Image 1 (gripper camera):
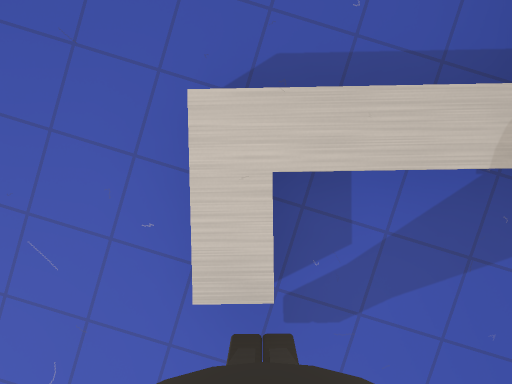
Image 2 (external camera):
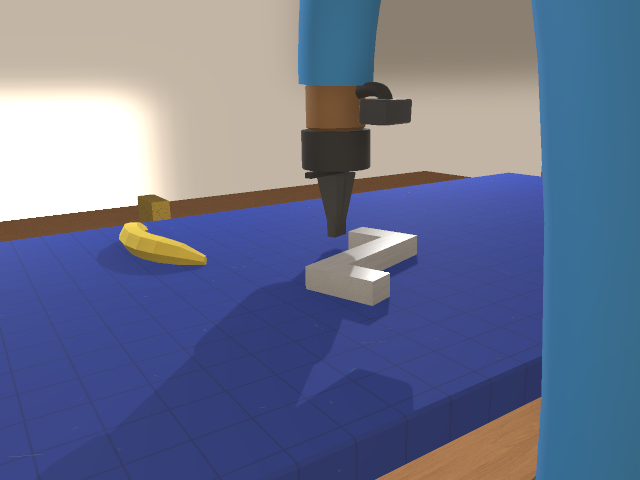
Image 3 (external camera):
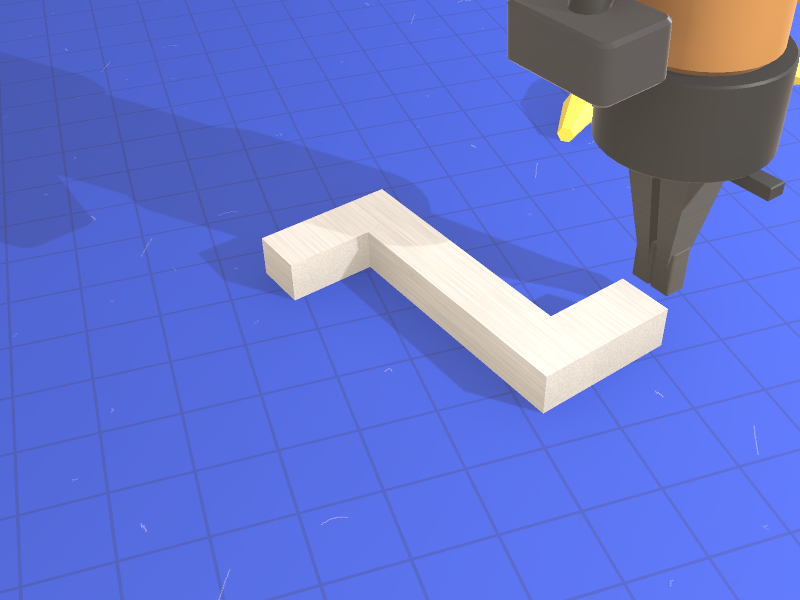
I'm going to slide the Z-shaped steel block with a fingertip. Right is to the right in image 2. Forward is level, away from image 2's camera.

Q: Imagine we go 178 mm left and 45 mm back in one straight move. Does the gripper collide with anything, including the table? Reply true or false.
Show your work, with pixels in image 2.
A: Path of the gripper's tip: (336, 235) to (162, 248)
Height above the table: 13 mm to 13 mm
After 154 mm, a finger hits the banana at (187, 248).
Answer: true
